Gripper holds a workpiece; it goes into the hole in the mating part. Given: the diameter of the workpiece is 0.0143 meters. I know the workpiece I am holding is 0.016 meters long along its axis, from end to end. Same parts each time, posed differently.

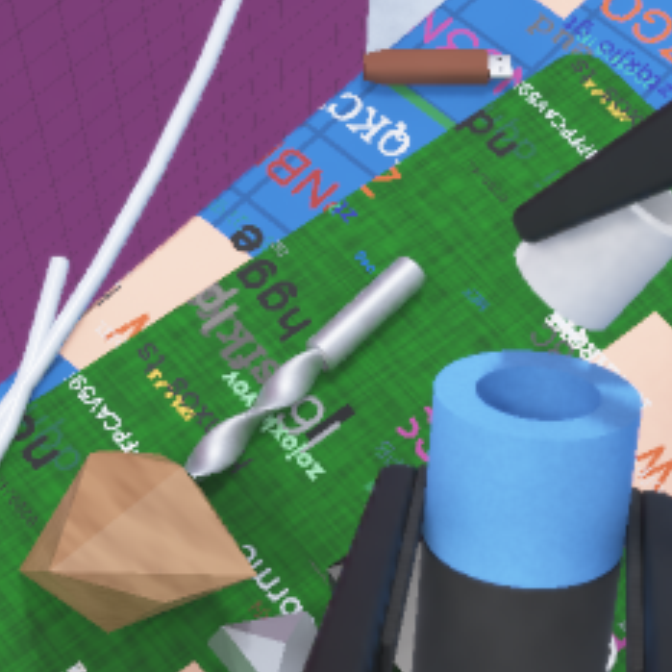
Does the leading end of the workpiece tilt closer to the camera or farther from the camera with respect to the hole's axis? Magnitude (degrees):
6.1° farther
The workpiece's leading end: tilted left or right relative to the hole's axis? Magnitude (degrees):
32.9° left
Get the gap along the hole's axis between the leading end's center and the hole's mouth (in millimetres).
10

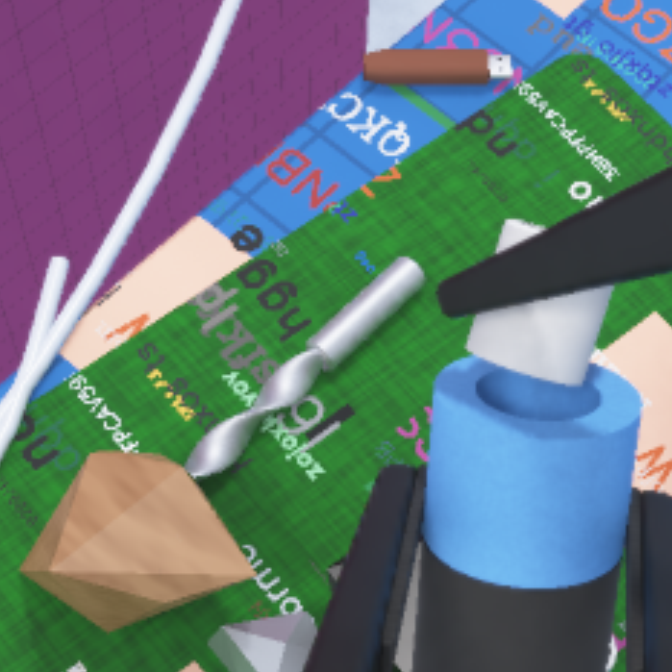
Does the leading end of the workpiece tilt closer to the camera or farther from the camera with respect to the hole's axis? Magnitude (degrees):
16.5° closer
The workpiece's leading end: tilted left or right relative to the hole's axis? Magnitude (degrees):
11.6° left
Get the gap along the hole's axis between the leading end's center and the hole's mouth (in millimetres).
3

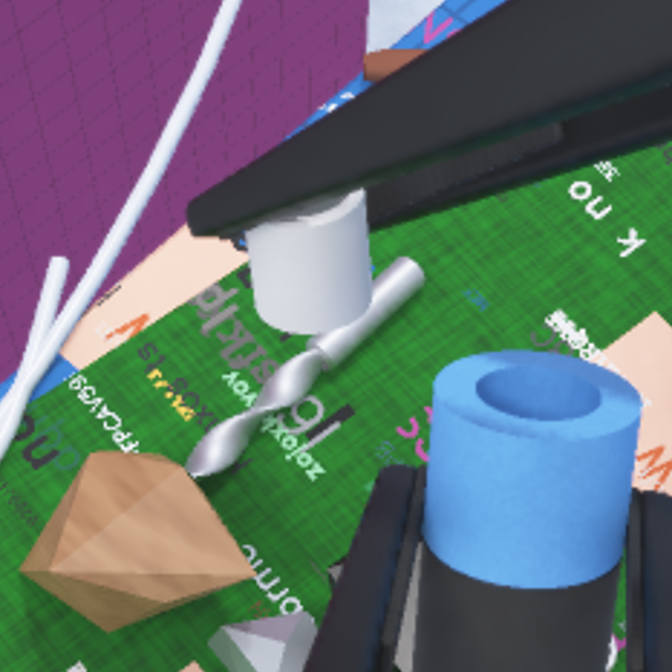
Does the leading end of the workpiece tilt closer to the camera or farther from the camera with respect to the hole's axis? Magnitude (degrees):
15.8° farther
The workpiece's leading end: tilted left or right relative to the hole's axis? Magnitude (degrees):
6.2° right
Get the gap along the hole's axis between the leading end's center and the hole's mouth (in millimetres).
4

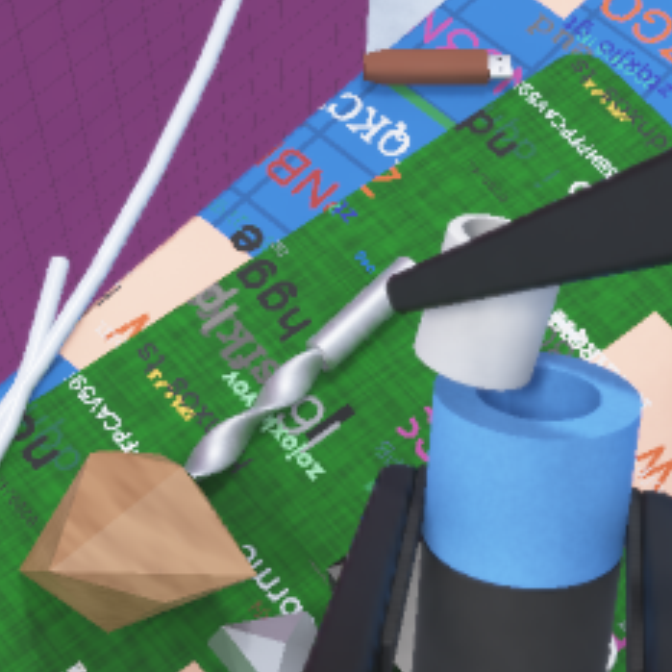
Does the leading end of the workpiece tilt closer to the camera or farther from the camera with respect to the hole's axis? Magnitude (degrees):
0.0°
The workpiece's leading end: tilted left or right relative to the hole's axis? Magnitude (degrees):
10.8° left
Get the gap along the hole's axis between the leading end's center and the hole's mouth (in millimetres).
2

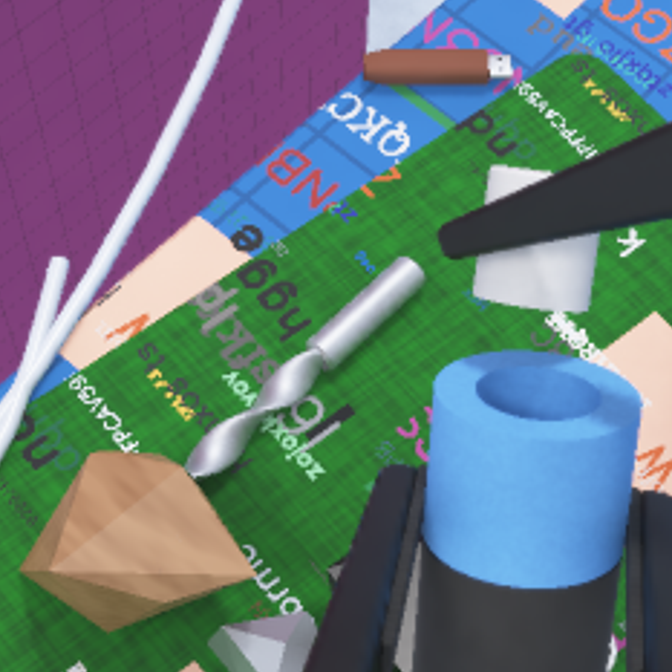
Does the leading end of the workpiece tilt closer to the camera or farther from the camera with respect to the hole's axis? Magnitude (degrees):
15.8° closer
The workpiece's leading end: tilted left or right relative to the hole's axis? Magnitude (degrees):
2.1° left
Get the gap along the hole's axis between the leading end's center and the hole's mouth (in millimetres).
6

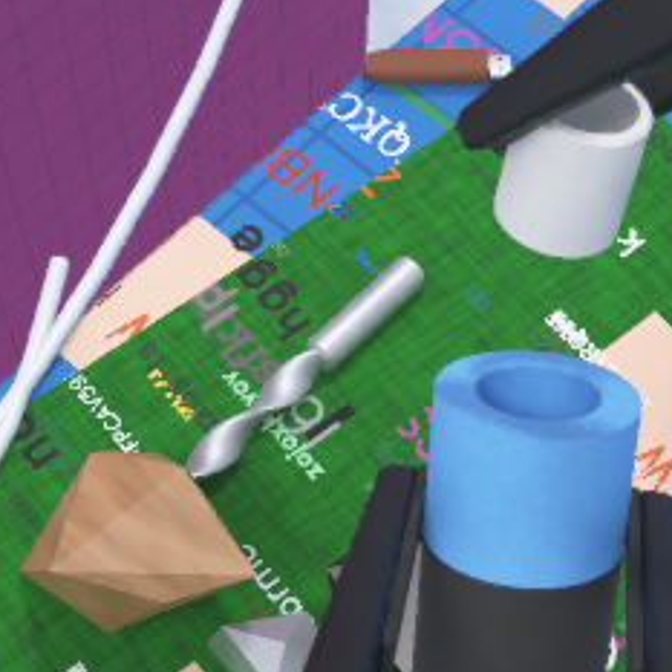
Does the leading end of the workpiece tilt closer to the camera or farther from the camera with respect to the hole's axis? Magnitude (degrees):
19.5° farther
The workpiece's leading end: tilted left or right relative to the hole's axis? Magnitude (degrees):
7.9° left
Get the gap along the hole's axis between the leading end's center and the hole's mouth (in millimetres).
21

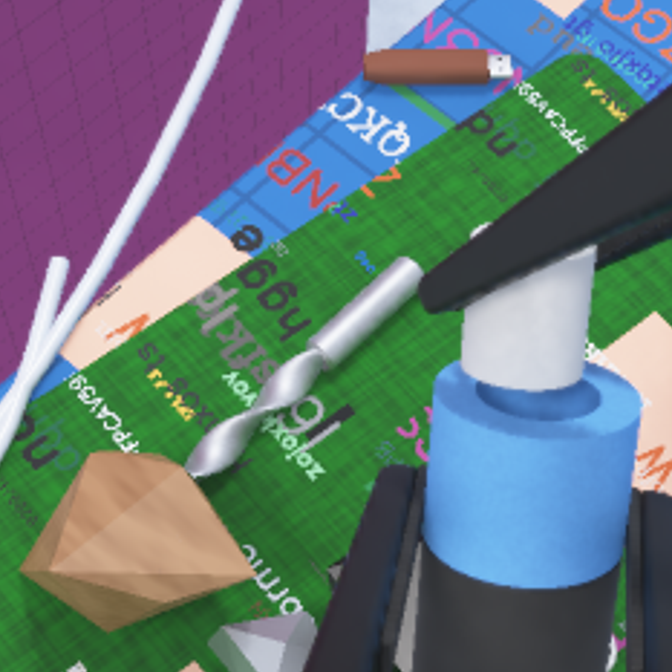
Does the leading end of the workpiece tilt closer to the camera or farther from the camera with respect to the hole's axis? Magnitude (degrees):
2.9° closer
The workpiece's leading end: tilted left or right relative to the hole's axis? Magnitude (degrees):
0.4° right
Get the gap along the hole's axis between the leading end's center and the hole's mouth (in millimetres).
3

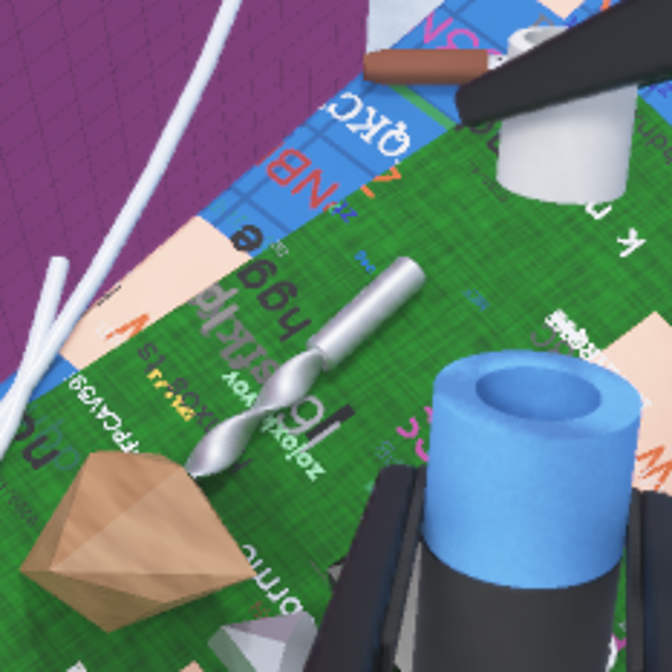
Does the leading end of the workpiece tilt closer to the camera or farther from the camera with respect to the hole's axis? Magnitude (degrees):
0.0°
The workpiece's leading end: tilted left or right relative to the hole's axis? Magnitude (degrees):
0.0°
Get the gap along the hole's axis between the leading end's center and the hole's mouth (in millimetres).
26
